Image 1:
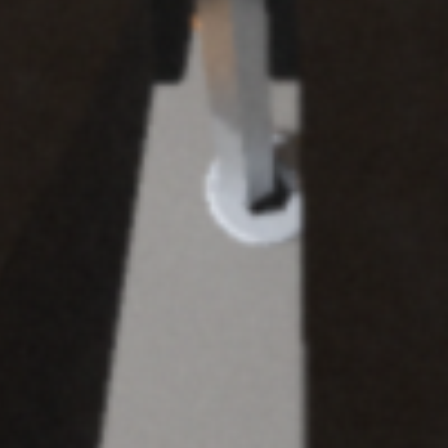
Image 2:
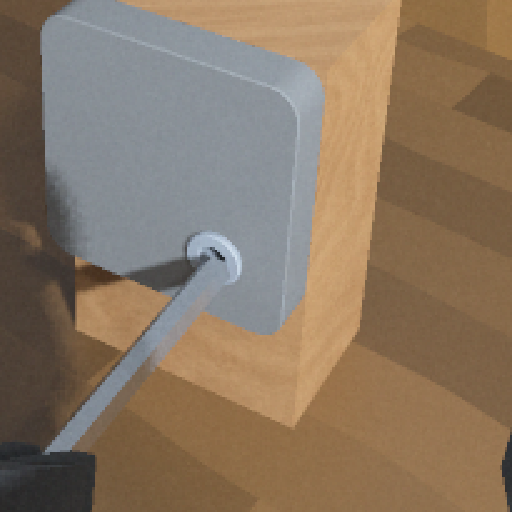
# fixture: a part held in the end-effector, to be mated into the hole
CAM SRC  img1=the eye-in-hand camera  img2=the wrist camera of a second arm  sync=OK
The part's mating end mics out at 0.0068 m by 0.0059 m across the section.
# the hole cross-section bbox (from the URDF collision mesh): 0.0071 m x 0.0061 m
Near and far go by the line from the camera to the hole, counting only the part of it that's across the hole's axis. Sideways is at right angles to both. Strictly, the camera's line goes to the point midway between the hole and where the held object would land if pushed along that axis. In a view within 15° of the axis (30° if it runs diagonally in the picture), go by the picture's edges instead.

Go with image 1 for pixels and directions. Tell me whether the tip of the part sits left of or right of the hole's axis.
Left
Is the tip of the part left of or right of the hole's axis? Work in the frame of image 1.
Left
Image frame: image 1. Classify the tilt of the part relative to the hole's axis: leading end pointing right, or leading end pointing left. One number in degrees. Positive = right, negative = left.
+1
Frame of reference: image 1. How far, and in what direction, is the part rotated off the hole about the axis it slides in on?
21 degrees counterclockwise
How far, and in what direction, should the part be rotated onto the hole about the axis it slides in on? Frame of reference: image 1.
21 degrees clockwise
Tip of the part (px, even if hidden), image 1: (247, 176)
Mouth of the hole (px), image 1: (266, 186)
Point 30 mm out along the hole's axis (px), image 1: (266, 106)
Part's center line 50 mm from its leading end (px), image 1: (235, 27)
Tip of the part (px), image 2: (217, 268)
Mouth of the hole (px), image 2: (212, 260)
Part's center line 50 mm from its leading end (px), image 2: (84, 426)
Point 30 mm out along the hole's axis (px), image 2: (136, 348)
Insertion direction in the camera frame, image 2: [0.49, -0.42, 0.77]
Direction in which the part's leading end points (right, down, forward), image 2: [0.48, -0.41, 0.78]
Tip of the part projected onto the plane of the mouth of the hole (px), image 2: (221, 264)
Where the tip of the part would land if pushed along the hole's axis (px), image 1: (247, 180)
